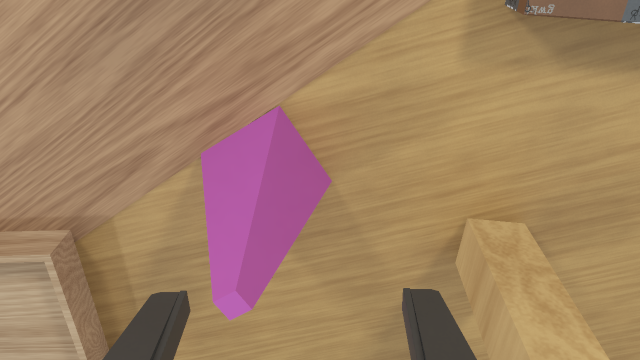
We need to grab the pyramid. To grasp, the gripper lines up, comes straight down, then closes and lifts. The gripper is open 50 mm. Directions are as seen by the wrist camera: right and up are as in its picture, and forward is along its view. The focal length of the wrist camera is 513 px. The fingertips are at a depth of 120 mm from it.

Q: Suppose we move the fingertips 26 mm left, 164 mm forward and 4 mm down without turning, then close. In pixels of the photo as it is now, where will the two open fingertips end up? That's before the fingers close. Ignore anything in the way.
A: (217, 238) and (307, 237)

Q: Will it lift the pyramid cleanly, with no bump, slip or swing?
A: No

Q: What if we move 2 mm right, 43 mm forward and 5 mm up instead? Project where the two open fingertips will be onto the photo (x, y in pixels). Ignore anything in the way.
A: (228, 254) and (385, 252)

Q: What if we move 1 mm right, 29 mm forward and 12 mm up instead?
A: (218, 235) and (390, 232)
